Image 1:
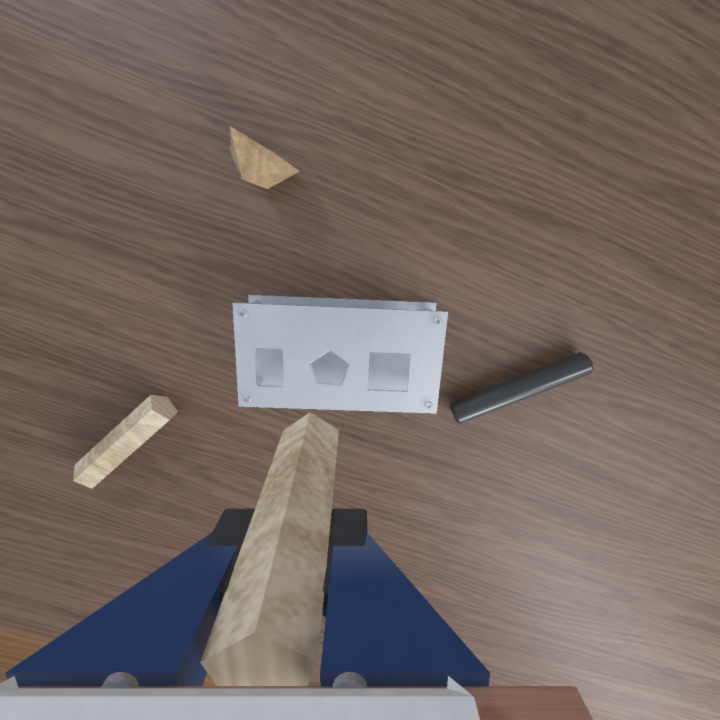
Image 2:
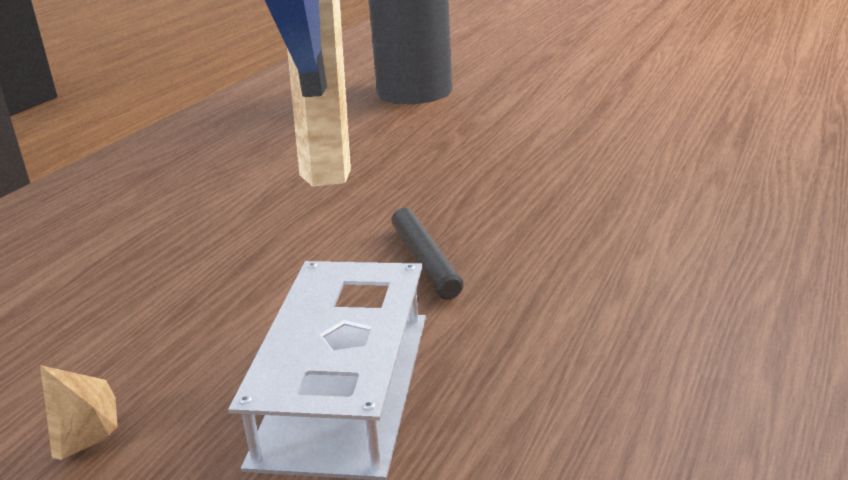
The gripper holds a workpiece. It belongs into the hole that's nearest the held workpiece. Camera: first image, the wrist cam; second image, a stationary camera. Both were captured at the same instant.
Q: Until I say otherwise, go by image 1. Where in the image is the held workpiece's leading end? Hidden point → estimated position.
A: [311, 437]
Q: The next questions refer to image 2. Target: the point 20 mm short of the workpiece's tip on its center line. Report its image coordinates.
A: [322, 130]
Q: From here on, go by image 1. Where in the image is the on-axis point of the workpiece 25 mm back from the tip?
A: [302, 478]
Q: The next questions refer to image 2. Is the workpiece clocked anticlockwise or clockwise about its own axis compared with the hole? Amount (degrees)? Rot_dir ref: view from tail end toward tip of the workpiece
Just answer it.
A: 3° anticlockwise
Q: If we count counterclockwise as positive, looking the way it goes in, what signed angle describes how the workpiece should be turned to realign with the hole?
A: -3°
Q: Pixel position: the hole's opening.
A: [346, 335]
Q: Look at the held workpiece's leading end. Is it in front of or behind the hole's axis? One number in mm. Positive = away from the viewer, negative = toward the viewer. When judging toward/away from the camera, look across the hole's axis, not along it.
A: -1
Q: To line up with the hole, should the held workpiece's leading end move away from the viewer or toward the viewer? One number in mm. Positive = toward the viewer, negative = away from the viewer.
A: -1
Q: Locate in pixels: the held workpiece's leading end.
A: [326, 175]
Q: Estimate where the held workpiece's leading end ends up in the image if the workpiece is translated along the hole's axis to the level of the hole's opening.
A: [345, 337]
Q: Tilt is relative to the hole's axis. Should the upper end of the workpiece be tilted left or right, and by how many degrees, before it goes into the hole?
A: Left, 2 degrees
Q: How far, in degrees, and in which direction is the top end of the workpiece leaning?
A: 2° to the right
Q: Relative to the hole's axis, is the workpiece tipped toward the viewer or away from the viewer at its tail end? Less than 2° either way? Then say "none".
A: none
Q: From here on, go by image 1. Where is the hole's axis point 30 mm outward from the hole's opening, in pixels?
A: [325, 389]
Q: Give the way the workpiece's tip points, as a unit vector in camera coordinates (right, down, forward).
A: [-0.01, -0.34, 0.94]
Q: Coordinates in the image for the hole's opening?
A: [329, 370]
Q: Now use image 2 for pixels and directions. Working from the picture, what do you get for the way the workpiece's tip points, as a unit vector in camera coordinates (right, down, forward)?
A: [0.02, 0.88, 0.48]
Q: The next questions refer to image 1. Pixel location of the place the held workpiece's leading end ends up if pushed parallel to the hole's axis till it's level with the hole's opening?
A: [326, 369]
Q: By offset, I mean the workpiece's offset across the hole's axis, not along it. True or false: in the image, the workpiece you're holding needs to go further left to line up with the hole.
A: False
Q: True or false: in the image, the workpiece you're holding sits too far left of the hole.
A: True
